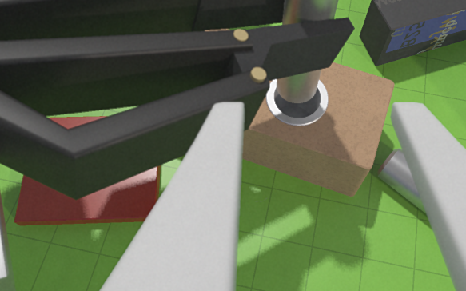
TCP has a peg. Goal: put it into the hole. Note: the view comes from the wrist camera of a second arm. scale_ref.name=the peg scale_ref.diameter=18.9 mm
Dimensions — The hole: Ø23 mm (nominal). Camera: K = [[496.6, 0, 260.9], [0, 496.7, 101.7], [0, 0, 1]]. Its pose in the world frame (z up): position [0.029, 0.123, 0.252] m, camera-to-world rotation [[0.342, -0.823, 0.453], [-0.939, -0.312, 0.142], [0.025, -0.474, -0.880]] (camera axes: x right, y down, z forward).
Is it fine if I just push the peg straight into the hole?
Yes. It's lined up and straight, so slide it straight in.
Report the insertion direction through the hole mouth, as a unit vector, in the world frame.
[0.00, 0.00, -1.00]
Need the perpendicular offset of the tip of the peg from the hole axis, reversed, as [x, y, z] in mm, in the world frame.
[0.4, -1.3, 0.0]
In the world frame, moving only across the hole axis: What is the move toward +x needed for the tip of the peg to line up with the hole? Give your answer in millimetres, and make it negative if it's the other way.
+0.4
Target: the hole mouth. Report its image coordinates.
(297, 96)
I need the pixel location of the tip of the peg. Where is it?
(296, 87)
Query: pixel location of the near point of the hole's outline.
(293, 117)
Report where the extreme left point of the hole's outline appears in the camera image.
(274, 92)
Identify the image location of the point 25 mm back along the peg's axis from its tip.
(301, 57)
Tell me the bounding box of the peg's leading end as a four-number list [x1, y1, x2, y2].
[279, 73, 312, 101]
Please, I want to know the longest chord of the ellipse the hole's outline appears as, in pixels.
47
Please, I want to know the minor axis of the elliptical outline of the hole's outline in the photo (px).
41
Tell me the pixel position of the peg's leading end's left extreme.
(280, 84)
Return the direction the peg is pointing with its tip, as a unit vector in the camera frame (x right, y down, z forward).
[-0.02, 0.47, 0.88]
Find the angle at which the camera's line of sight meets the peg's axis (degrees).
31
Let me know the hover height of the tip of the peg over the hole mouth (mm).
9.1
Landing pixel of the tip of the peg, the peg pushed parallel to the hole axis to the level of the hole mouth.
(294, 96)
